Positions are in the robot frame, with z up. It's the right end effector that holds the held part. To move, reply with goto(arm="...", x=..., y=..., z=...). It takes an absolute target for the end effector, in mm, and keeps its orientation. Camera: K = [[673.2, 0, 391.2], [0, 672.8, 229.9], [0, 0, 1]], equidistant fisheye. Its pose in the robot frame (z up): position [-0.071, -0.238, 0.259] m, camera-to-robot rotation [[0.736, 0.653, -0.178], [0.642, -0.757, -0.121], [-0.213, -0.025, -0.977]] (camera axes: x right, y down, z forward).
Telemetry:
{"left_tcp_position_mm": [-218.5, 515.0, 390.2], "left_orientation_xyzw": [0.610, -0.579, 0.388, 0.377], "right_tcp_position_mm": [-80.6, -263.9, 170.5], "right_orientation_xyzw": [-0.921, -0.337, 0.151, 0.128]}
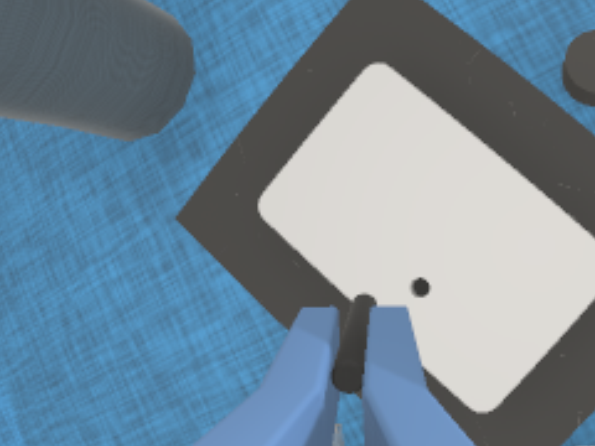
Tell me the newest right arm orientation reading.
[-0.921, -0.337, 0.151, 0.128]
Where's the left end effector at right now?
[-218.5, 515.0, 390.2]
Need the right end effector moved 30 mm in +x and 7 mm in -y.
goto(arm="right", x=-50.6, y=-270.9, z=170.5)
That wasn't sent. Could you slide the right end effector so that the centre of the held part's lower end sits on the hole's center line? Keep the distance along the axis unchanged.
goto(arm="right", x=-80.5, y=-264.0, z=170.5)
